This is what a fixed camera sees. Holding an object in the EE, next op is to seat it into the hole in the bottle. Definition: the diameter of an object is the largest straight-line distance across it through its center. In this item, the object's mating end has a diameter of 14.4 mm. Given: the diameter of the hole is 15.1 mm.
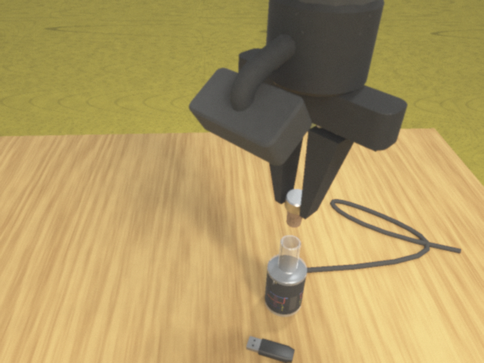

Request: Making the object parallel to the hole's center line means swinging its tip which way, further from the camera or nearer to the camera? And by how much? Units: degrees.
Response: 5 degrees nearer
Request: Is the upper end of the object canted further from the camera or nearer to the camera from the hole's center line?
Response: nearer
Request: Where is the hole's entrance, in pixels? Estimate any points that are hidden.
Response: [290, 242]
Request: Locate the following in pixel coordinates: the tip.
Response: [293, 222]
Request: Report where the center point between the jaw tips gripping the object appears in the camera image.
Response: [295, 206]
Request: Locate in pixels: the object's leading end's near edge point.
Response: [292, 227]
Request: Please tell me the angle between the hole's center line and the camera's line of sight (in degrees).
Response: 44
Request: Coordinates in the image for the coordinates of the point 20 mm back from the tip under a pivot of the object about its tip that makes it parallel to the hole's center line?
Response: [296, 204]
